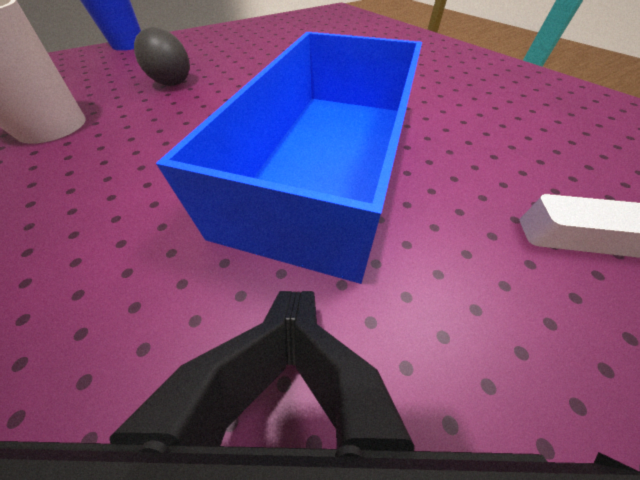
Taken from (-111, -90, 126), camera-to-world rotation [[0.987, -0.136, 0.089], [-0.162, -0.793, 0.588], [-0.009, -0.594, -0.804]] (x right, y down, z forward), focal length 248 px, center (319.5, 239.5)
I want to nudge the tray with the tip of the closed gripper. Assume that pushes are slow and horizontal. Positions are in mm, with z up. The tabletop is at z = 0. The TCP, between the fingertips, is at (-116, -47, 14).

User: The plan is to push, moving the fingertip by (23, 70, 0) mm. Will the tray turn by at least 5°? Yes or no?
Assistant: No

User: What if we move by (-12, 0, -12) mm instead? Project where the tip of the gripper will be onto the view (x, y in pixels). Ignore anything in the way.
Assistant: (275, 324)
